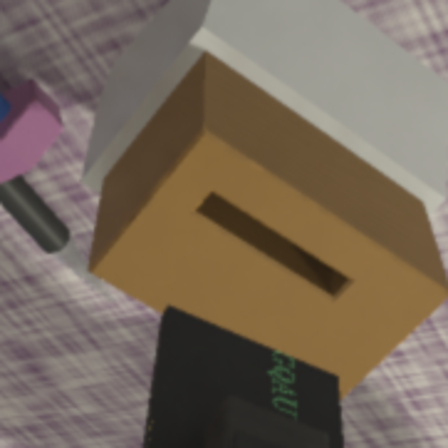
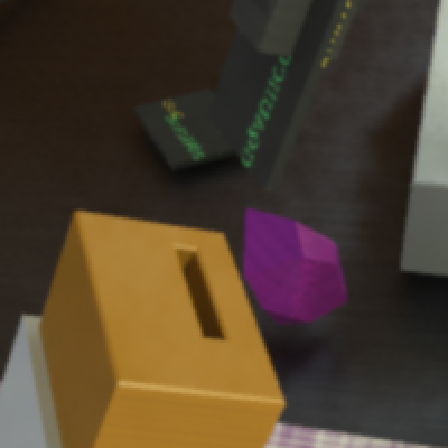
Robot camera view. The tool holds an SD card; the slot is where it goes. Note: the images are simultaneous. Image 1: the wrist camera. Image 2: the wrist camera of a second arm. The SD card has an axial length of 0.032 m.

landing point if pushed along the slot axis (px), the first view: (245, 234)

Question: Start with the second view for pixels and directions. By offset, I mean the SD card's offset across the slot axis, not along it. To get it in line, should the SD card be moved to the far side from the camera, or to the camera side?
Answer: To the camera side, 4 mm.

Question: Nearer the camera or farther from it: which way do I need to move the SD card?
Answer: Nearer the camera.
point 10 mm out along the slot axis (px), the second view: (218, 244)

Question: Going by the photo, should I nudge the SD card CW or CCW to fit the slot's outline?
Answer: Nudge it 10° CW.

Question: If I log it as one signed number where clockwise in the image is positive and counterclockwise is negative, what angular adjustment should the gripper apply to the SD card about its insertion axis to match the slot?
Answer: 10°
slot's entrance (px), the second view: (200, 290)
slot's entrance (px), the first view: (274, 247)
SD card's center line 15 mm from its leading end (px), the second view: (270, 69)
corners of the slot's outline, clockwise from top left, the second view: (175, 245), (196, 248), (226, 338), (204, 336)
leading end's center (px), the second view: (239, 152)

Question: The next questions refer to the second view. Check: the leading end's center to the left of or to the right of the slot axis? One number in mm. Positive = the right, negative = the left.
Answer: -3

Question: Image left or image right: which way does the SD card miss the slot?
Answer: Image left
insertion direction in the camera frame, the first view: [-0.09, -0.55, 0.83]

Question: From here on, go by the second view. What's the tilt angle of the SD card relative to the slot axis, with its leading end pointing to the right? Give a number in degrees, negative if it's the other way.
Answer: 1
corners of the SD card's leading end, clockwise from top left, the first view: (168, 303), (338, 374), (330, 386), (161, 315)

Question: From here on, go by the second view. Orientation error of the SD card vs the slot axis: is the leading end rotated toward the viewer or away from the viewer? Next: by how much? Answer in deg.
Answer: toward, 3°
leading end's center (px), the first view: (251, 346)
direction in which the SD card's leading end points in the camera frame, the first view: [-0.05, -0.51, 0.86]
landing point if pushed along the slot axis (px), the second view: (191, 273)
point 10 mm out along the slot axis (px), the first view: (278, 288)
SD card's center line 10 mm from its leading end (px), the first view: (250, 397)

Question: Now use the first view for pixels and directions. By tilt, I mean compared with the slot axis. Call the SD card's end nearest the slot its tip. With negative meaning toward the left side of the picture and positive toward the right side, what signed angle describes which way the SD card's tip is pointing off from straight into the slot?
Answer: +3°

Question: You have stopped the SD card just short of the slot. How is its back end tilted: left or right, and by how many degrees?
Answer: Left, 3°

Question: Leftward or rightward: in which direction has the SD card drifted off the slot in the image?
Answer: Leftward

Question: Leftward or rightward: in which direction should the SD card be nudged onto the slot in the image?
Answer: Rightward
